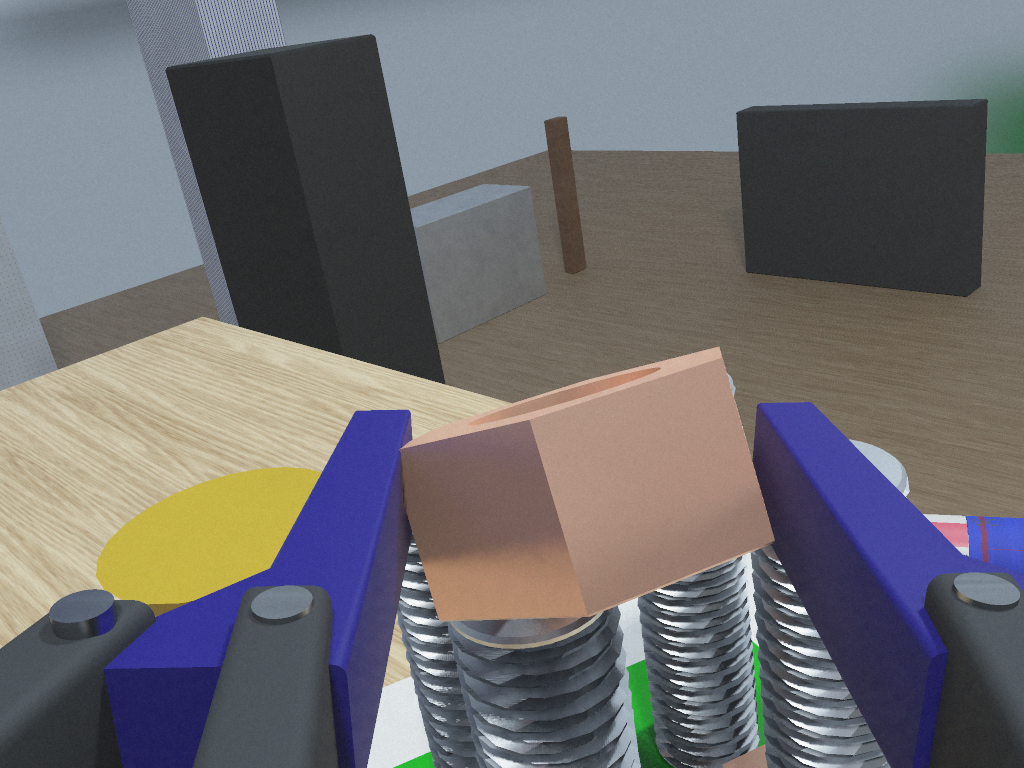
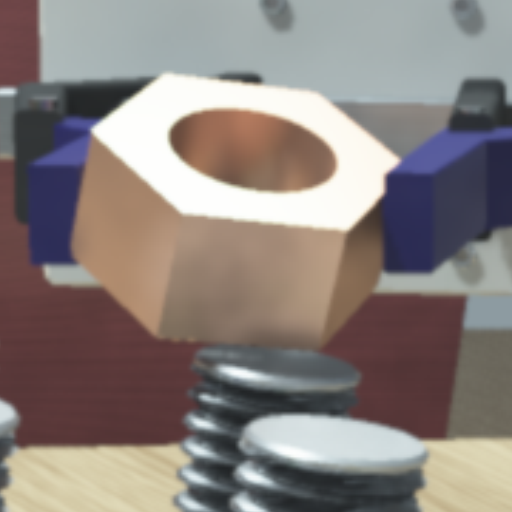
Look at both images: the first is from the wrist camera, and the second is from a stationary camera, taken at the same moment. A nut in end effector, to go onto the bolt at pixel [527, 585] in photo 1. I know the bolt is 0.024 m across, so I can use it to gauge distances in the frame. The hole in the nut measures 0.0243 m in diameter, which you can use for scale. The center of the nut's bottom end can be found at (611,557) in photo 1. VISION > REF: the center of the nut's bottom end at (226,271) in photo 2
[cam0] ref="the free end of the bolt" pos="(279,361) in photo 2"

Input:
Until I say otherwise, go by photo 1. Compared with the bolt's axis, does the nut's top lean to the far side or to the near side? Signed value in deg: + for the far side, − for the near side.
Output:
21

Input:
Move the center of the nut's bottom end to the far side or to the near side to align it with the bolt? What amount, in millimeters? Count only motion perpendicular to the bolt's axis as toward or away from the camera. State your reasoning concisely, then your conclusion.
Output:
Photo 1: bottom at (611,557), bolt at (527,585)
Photo 2: bottom at (226,271), bolt at (279,361)
Let g be the gap along the axis, d the offset away from photo 1's camera, and s the offset to the right in photo 1
s ≈ 11.1 mm
In photo 1 it looks 1.5 mm out along the axis: 0.82 g + 0.57 d - 0.03 s = 1.5
In photo 2 it looks 11.8 mm out along the axis: 0.98 g - 0.19 d + 0.03 s = 11.8
Solving: g = 9.6 mm, d = -10.6 mm
Answer: Far side, 10.6 mm
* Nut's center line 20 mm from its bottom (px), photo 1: (564,399)
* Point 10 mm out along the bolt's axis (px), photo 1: (516,522)
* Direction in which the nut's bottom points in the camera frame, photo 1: [0.29, 0.96, 0.03]
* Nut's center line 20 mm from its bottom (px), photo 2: (252,151)
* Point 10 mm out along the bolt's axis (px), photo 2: (289,291)
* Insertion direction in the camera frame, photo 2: [-0.16, 0.98, 0.08]
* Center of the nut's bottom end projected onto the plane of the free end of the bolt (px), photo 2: (217,336)
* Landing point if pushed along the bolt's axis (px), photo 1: (619,621)
